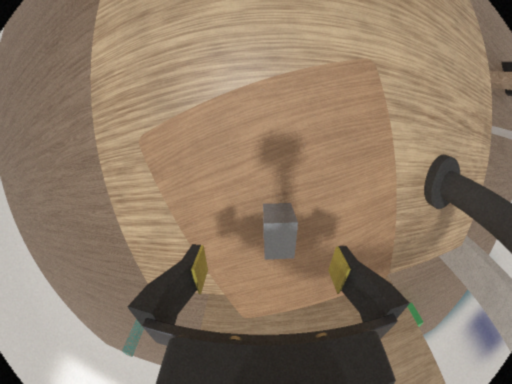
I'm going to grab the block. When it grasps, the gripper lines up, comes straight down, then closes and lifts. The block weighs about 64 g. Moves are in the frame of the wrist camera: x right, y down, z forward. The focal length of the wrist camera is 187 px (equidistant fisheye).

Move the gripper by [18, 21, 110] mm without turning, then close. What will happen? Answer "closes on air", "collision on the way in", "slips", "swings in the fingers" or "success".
success

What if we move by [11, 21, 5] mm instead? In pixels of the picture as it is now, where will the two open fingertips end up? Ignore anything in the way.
[223, 282] and [338, 280]

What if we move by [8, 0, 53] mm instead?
[228, 239] and [318, 240]

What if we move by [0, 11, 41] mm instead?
[218, 253] and [314, 254]

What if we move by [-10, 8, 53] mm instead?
[210, 247] and [301, 249]

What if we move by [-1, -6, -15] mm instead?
[198, 257] and [340, 257]

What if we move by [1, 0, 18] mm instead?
[213, 250] and [324, 251]

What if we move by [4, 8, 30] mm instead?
[220, 254] and [322, 255]
